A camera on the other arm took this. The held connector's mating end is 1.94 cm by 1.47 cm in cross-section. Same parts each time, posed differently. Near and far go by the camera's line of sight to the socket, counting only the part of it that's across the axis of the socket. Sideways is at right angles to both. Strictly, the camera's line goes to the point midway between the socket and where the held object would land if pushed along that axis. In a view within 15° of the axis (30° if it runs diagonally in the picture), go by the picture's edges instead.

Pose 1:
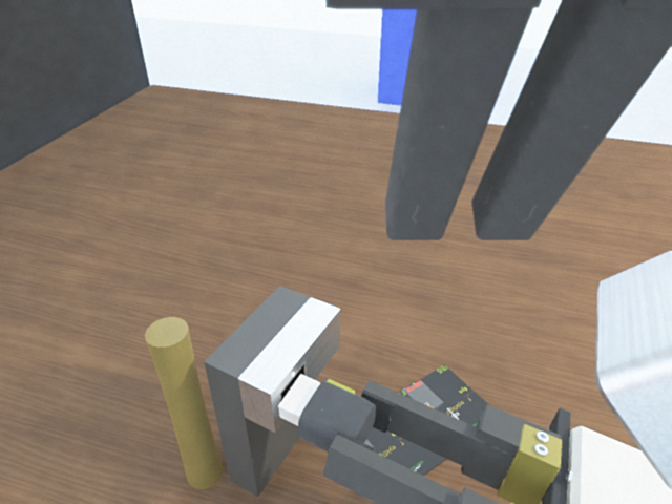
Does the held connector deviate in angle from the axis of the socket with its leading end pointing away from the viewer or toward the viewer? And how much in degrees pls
2° toward

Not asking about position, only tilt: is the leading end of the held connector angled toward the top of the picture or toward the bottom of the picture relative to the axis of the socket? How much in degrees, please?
0°

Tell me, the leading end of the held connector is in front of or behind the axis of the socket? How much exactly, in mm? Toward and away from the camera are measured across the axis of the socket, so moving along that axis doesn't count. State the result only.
0.9 mm in front

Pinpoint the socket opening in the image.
(293, 388)

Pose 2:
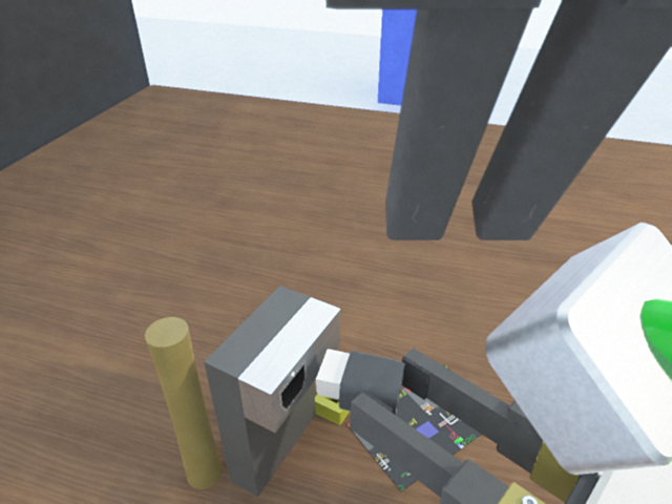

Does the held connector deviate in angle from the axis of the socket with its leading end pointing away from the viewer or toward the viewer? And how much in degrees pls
9° toward

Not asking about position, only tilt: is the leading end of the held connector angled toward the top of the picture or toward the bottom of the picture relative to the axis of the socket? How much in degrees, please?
11° down

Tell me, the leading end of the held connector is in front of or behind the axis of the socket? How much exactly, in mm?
6.9 mm behind

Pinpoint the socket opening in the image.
(293, 388)

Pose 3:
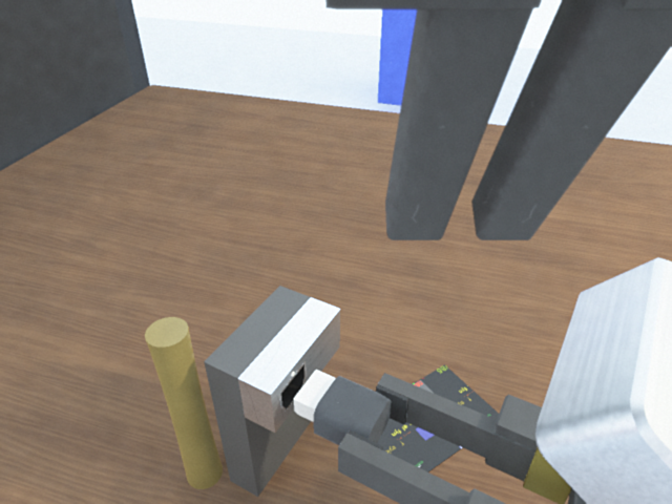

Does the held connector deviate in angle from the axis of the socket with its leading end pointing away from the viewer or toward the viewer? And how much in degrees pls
0°

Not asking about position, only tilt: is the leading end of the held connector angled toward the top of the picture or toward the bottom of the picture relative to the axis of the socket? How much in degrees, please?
0°

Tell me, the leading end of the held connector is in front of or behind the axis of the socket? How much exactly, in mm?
0.0 mm

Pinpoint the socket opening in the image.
(293, 388)
